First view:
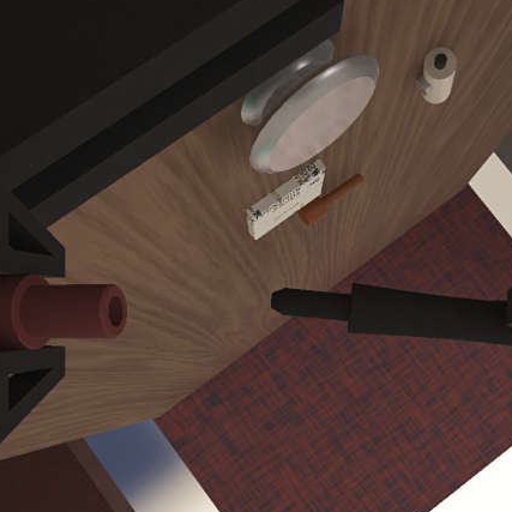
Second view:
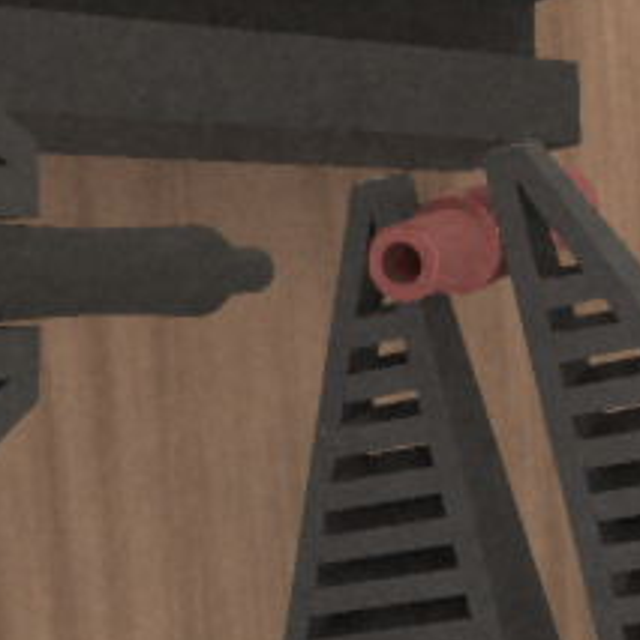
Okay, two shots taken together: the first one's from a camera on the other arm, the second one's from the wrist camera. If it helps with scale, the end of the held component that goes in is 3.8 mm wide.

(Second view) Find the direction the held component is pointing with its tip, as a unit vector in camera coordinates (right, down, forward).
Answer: [0.20, 0.00, 0.98]

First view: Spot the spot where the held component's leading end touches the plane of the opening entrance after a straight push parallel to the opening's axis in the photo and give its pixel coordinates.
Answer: (126, 301)

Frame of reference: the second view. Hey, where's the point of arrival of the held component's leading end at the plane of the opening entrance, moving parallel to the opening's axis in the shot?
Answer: (379, 233)

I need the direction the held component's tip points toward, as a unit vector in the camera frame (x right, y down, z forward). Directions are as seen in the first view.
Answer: [-0.99, -0.10, 0.01]

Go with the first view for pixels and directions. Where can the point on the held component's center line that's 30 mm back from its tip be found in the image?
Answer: (489, 321)

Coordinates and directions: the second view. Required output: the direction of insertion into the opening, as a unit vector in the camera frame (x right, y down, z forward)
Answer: [0.27, -0.16, 0.95]

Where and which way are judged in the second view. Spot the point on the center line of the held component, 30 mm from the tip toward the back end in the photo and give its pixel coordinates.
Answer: (39, 272)

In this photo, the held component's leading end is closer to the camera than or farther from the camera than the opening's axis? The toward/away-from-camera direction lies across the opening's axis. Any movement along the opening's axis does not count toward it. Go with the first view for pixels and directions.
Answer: Farther

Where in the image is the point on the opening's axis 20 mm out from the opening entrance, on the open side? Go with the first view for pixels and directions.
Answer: (257, 310)

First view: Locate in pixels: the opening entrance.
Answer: (115, 311)

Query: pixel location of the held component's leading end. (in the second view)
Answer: (262, 270)

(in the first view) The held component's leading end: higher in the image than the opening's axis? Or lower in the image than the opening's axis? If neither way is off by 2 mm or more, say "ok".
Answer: ok

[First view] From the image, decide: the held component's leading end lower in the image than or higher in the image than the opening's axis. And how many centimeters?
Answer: Higher, 0.14 cm

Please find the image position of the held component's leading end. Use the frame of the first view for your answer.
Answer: (271, 300)

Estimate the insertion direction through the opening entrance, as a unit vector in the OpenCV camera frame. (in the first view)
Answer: [-0.99, 0.01, 0.15]

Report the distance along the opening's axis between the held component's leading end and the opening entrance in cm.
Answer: 2.12 cm

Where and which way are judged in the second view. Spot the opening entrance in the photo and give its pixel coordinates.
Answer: (401, 263)

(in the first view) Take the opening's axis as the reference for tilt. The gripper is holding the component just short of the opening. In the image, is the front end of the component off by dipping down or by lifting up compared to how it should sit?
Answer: up

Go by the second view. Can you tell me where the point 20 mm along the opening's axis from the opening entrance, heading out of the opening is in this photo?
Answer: (294, 302)

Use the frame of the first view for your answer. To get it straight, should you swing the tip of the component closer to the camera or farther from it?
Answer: farther

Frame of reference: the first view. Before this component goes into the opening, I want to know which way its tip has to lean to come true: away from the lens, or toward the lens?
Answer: Away from the lens

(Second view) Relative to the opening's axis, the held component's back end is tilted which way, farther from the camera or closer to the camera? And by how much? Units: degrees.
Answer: Closer, 7°
